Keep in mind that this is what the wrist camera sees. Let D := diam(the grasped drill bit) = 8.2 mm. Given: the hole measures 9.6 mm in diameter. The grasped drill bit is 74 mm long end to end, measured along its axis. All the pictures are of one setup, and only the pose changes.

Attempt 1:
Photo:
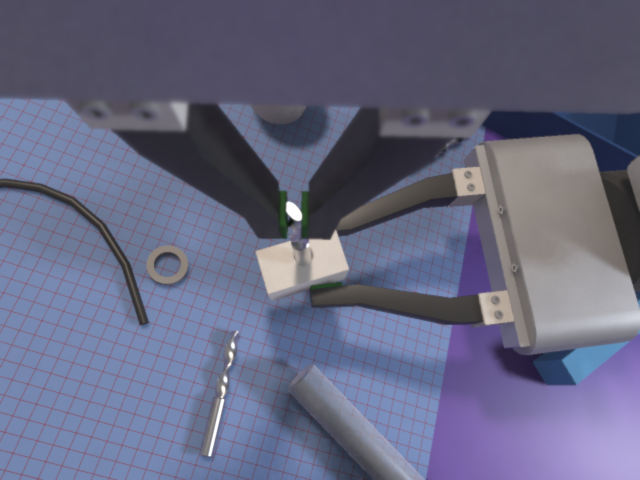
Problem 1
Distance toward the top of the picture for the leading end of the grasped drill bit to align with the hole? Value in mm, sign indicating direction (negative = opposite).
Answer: 2.2
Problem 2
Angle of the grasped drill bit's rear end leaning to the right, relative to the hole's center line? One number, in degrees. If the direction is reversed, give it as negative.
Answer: -2.8
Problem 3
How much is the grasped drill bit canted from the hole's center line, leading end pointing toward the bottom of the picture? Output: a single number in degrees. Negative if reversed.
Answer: 1.4
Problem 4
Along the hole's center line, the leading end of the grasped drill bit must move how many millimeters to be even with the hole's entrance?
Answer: Unclear from nearly end-on: probably 0 to 16 mm. A look from the side would settle it.

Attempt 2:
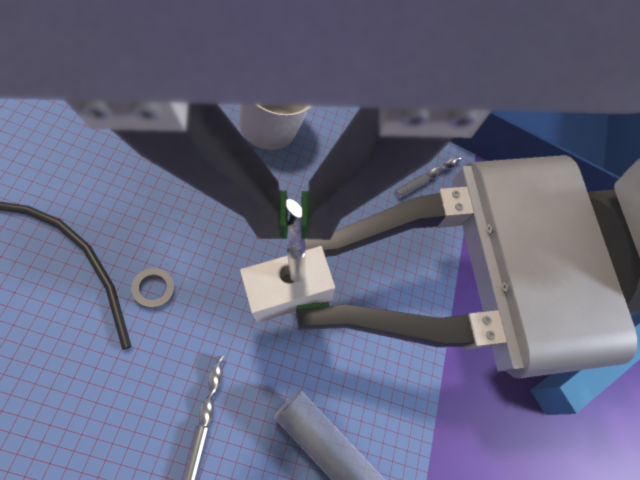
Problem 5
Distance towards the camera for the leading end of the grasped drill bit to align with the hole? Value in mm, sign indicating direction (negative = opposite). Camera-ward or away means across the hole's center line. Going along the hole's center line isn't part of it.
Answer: -1.0
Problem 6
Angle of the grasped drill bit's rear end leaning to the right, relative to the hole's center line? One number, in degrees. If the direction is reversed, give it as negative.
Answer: 0.4
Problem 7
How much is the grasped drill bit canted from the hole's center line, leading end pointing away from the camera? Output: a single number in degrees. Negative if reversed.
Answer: -4.0
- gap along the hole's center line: 0.4 mm

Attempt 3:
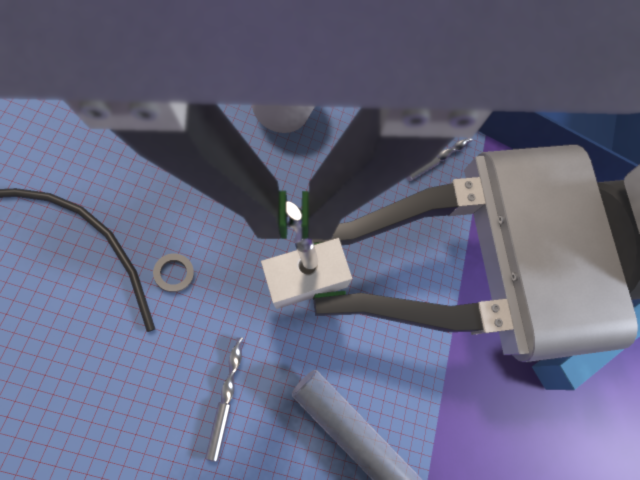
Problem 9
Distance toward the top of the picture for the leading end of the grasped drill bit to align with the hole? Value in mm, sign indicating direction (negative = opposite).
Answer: -0.1
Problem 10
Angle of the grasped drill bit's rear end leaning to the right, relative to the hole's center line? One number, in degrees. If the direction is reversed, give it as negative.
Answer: -5.8
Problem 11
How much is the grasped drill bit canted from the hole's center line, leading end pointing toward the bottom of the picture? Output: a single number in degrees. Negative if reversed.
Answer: 2.7
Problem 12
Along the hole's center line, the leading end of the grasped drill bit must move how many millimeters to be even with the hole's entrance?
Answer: Unclear from nearly end-on: probably 0 to 23 mm. A look from the side would settle it.

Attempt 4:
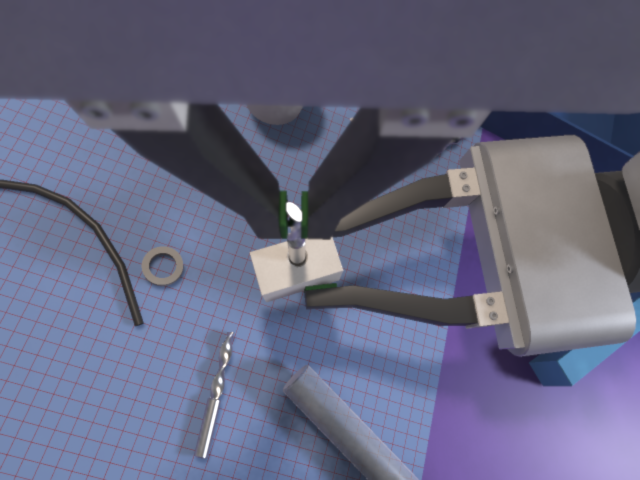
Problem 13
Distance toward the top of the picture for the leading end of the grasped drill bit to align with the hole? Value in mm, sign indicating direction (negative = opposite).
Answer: 0.0
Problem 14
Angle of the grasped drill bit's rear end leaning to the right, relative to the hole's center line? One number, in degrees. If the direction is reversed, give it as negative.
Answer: 0.0
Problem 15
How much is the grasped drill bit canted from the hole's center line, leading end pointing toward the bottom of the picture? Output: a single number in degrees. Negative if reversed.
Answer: 0.0
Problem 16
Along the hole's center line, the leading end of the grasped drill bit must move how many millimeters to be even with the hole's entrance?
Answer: Unclear from nearly end-on: probably 0 to 15 mm. A look from the side would settle it.

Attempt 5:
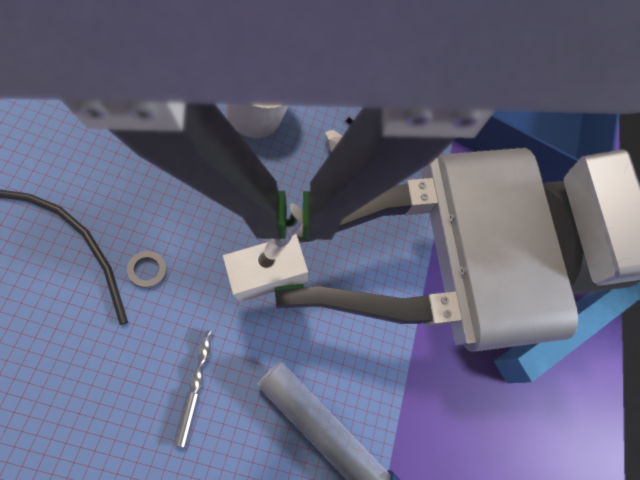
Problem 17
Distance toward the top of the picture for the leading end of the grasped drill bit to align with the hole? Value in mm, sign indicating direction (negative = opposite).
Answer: 2.1
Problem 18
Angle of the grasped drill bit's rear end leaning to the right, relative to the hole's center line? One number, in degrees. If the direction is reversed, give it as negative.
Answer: 11.1
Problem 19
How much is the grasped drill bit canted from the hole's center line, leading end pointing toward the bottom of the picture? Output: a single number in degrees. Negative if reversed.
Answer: -2.7
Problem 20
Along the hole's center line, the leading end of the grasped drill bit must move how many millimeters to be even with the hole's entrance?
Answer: Unclear from nearly end-on: probably 14 to 41 mm. A look from the side would settle it.

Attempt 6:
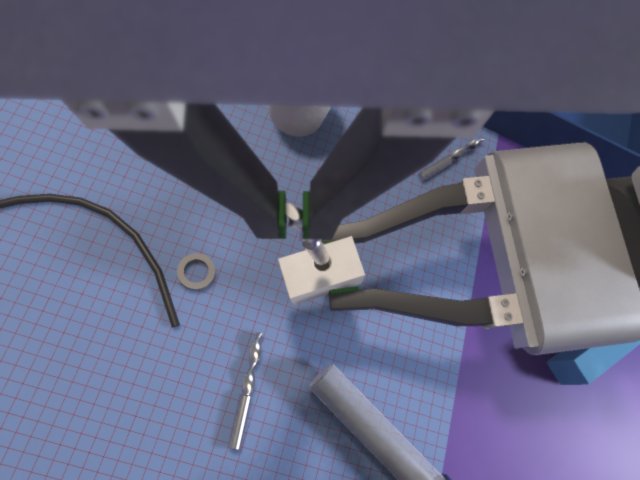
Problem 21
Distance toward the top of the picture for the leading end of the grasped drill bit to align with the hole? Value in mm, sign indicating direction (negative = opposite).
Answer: 1.8
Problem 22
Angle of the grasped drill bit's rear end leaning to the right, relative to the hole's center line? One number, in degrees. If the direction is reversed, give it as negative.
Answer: -8.1
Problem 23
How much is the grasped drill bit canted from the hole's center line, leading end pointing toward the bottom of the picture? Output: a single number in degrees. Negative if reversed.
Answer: 0.6
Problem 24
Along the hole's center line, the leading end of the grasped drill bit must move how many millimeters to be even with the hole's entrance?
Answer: Unclear from nearly end-on: probably 9 to 36 mm. A look from the side would settle it.

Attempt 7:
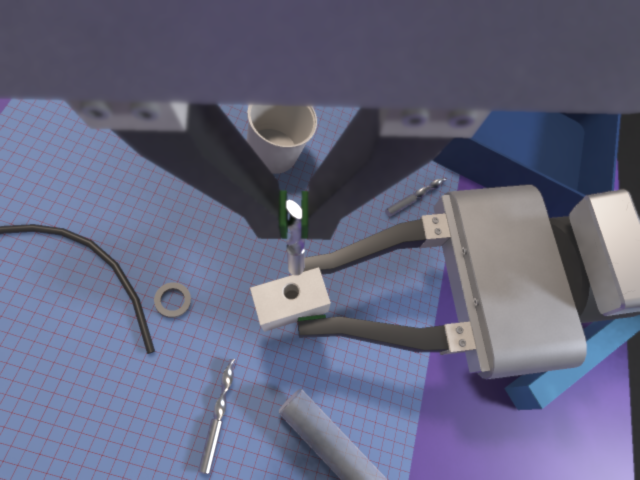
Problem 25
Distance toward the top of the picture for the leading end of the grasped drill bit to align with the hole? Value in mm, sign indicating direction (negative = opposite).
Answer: -2.1
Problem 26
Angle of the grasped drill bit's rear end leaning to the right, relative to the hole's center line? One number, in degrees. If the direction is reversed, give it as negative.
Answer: 0.4
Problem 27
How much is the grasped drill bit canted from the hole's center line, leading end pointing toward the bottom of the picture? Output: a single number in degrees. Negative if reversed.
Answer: 1.7
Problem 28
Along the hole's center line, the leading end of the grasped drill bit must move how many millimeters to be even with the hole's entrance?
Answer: Unclear from nearly end-on: probably 32 to 61 mm. A look from the side would settle it.

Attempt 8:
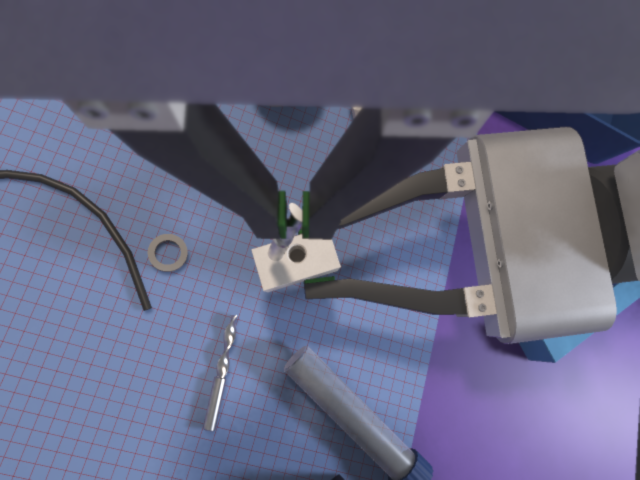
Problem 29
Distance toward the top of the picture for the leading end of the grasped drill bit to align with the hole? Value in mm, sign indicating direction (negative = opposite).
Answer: 1.4
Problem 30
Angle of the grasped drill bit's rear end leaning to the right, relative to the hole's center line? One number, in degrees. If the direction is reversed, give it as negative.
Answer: 9.6
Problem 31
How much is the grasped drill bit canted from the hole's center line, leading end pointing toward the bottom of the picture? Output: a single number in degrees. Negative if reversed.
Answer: 5.6
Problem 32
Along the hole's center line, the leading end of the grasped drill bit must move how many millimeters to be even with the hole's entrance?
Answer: Unclear from nearly end-on: probably 2 to 28 mm. A look from the side would settle it.
